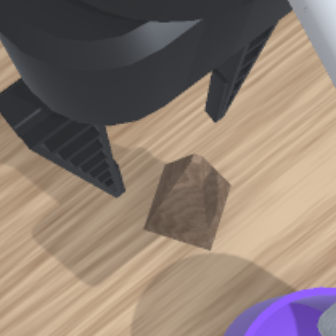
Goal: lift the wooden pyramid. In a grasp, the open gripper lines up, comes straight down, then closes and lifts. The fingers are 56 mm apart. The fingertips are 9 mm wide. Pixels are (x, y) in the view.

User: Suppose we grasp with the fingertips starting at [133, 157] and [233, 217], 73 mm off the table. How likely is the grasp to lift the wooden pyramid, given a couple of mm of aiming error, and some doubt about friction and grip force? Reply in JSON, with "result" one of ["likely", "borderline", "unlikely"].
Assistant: {"result": "borderline"}
